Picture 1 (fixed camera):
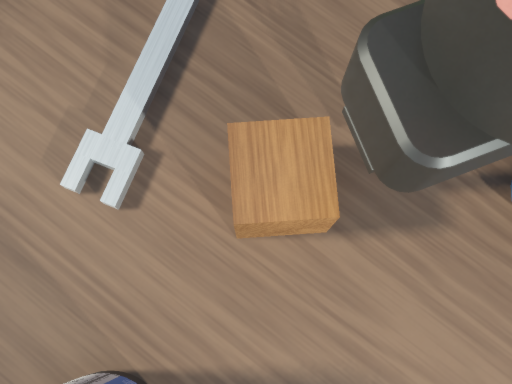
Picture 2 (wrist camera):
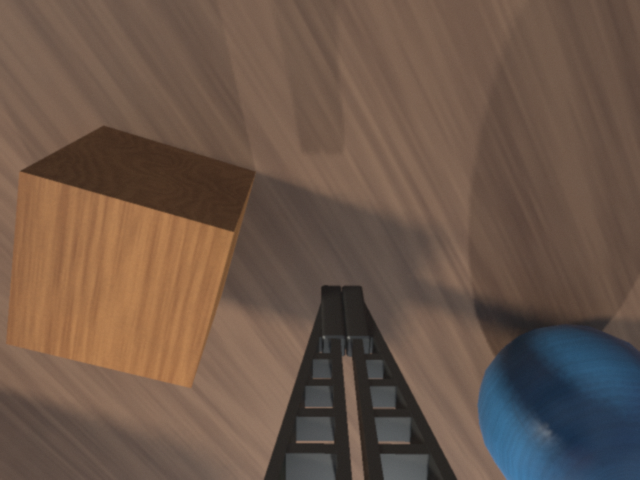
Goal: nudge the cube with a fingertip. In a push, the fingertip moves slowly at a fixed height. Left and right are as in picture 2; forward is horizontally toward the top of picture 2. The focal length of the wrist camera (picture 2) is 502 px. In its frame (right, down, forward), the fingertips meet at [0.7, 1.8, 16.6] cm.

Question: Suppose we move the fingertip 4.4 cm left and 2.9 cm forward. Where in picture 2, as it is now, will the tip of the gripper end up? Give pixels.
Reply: [199, 214]

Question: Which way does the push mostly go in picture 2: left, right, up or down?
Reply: left

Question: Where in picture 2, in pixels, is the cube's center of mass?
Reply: [144, 248]

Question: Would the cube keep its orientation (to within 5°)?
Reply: No
